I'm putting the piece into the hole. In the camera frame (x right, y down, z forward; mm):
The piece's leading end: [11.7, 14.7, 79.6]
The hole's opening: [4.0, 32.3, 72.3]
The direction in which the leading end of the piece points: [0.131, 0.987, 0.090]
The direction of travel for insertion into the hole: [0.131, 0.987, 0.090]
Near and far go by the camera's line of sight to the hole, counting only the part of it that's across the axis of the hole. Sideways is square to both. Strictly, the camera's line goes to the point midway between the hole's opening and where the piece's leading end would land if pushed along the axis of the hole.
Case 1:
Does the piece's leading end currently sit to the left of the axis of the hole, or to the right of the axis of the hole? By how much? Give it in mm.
right, 9.4 mm
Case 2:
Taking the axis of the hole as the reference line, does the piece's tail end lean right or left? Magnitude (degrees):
0°
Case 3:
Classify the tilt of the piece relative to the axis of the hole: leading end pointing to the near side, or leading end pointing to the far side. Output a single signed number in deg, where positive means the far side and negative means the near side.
0
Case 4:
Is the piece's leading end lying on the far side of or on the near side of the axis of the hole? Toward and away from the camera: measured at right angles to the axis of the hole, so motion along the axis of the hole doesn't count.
far side
